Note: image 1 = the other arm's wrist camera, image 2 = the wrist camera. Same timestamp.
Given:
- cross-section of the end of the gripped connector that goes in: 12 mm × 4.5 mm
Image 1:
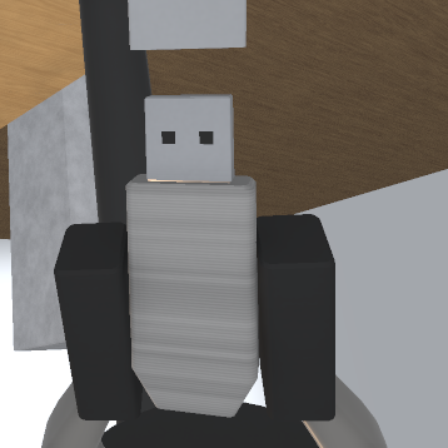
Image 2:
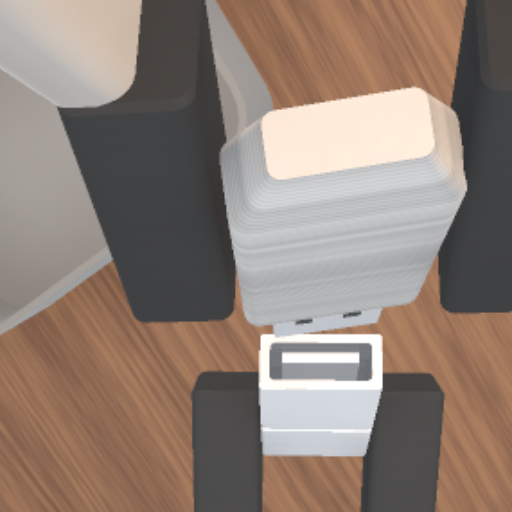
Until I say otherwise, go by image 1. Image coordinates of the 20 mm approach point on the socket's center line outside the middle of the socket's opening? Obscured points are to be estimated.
(189, 178)

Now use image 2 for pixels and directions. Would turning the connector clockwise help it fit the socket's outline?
Yes.

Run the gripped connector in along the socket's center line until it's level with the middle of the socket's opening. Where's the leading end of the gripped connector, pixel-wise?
(320, 344)

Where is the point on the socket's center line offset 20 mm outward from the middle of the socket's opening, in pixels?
(328, 275)

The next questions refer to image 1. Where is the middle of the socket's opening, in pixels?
(187, 42)

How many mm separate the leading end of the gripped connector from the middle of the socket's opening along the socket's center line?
8.3 mm

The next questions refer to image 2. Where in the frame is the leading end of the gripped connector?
(323, 311)

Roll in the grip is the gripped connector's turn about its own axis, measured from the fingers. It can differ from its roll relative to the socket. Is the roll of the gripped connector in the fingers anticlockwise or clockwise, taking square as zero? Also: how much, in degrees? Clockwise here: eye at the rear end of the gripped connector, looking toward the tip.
Anticlockwise, 8°

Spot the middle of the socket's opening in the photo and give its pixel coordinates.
(320, 361)

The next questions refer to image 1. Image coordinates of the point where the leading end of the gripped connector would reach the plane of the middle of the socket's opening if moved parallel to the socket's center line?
(187, 38)

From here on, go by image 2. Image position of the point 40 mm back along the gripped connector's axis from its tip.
(342, 165)

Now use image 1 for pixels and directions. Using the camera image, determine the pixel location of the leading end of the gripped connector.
(188, 95)

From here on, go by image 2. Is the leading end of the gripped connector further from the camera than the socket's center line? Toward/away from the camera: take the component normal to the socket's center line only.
Yes

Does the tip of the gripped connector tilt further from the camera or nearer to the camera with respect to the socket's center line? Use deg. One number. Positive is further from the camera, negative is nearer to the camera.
+13

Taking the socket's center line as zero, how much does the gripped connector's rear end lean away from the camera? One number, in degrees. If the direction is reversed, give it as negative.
-13
